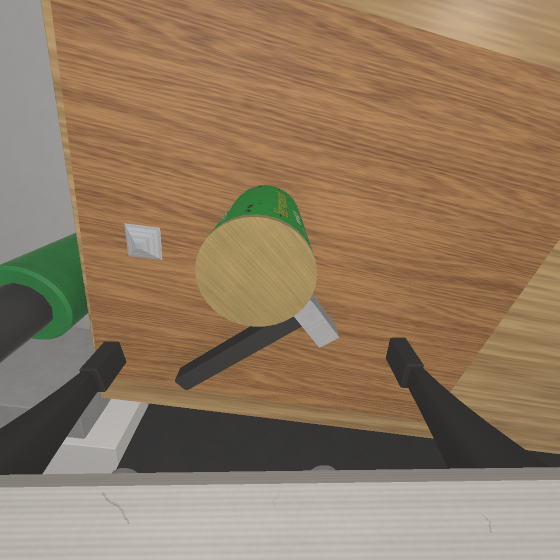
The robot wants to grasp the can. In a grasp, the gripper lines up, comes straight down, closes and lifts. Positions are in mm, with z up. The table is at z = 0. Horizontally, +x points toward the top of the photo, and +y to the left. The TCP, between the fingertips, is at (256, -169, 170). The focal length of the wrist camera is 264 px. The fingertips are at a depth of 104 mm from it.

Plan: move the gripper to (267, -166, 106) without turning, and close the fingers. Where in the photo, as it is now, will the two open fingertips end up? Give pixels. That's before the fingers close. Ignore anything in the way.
(169, 261) and (344, 259)

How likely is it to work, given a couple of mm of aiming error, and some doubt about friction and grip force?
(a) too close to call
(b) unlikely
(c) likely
c

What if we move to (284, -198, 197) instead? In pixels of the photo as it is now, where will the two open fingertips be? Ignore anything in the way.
(152, 338) and (555, 332)

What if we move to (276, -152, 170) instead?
(59, 308) and (348, 304)

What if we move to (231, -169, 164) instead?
(144, 384) and (372, 380)

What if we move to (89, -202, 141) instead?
(242, 489) and (375, 487)

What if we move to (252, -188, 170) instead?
(172, 359) and (431, 355)

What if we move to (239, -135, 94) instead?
(139, 293) and (291, 290)

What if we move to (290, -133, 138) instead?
(58, 243) and (292, 239)

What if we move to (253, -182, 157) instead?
(170, 336) and (404, 333)
